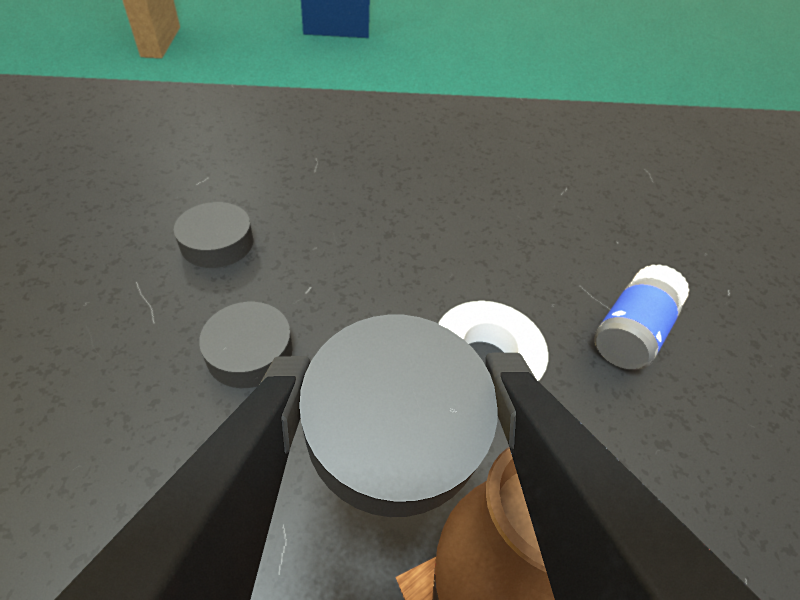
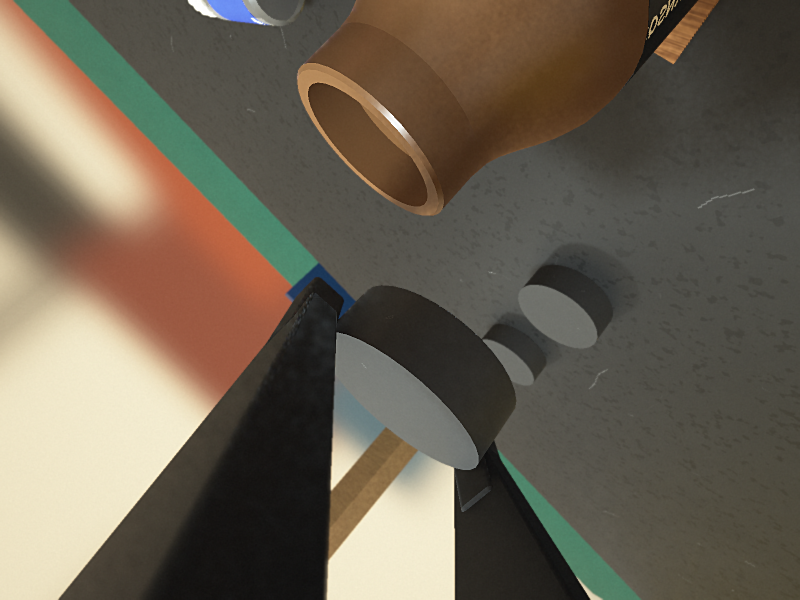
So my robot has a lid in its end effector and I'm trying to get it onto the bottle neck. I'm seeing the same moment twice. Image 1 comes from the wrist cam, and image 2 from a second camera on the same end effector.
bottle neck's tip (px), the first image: (562, 498)
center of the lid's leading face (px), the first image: (395, 422)
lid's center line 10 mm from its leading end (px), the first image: (398, 405)
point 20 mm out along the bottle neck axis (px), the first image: (580, 450)
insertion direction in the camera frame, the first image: [0.01, 0.78, 0.62]
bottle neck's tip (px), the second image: (367, 149)
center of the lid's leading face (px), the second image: (434, 354)
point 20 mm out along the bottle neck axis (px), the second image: (297, 223)
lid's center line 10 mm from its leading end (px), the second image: (407, 387)
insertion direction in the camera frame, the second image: [0.65, -0.74, 0.15]
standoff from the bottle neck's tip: 19.8 mm
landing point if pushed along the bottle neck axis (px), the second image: (488, 289)
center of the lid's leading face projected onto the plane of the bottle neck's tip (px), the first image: (396, 469)

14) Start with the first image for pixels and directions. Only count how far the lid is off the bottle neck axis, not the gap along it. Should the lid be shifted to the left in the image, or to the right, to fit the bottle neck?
It should be shifted to the right.

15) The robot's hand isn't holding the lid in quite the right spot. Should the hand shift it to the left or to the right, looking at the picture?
It should shift it to the right.

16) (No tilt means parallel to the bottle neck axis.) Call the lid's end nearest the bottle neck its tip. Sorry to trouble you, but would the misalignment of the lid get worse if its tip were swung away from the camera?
Yes

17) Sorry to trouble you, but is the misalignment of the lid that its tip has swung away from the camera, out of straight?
Yes

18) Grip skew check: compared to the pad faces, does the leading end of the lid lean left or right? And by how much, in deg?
5 deg left
